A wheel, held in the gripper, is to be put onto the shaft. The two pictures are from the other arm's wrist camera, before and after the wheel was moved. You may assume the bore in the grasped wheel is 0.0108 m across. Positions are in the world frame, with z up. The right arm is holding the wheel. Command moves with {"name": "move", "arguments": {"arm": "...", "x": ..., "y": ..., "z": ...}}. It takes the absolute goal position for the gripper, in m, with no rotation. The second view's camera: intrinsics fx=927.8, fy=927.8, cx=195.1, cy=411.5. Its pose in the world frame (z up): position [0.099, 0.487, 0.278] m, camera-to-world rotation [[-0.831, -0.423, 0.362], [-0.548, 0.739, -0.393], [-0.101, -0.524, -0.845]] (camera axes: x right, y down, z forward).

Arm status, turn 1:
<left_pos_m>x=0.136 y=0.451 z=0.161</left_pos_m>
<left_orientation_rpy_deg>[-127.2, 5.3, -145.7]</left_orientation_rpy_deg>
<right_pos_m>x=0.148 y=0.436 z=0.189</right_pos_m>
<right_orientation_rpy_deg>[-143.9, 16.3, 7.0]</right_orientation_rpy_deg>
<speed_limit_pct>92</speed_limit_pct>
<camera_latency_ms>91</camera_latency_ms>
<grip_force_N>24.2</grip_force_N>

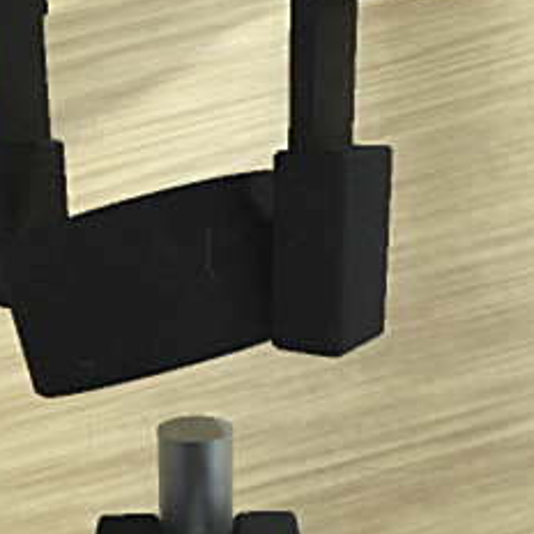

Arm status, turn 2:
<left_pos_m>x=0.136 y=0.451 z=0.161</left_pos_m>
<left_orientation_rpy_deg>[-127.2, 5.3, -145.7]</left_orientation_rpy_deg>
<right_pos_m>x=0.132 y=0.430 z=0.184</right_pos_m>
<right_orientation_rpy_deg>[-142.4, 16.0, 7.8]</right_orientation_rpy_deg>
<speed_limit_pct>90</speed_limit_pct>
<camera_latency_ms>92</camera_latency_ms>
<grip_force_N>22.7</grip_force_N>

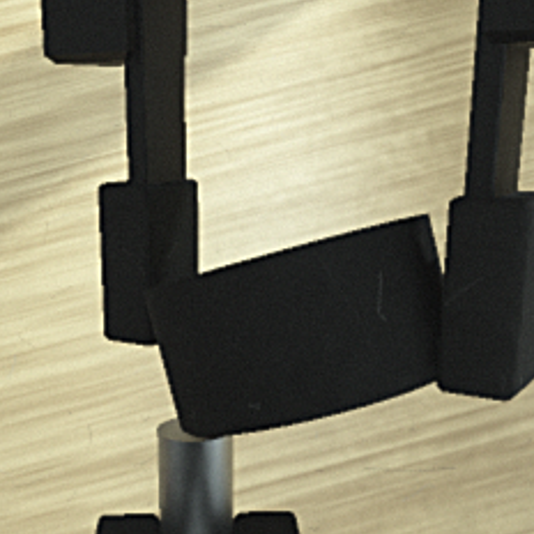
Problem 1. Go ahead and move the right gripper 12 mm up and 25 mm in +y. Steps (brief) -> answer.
Now at x=0.132 y=0.430 z=0.184
Move by x=0.000 y=0.025 z=0.012
x: 0.132 + 0.000 = 0.132
y: 0.430 + 0.025 = 0.455
z: 0.184 + 0.012 = 0.196
So: {"name": "move", "arguments": {"arm": "right", "x": 0.132, "y": 0.455, "z": 0.196}}

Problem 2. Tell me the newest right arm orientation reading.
[-142.4, 16.0, 7.8]
